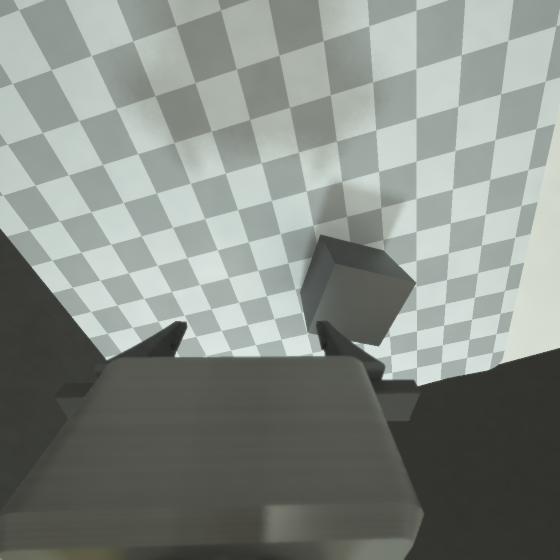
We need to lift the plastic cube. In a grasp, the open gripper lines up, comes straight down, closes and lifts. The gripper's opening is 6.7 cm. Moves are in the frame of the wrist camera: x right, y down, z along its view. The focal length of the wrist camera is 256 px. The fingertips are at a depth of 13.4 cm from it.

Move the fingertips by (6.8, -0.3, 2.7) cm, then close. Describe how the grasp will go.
The fingers miss it, and close on air.

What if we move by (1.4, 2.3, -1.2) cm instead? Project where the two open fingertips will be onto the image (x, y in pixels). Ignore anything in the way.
(207, 377) and (348, 375)

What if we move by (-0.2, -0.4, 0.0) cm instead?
(182, 316) and (311, 316)

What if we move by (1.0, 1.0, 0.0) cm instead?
(206, 342) and (334, 342)

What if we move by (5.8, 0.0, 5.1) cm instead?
(293, 311) and (385, 311)

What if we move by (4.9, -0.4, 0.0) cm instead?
(281, 315) and (408, 315)

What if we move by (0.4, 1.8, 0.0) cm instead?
(195, 358) and (323, 357)

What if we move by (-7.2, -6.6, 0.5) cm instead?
(57, 199) and (183, 200)

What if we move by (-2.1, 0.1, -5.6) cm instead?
(48, 359) and (272, 357)
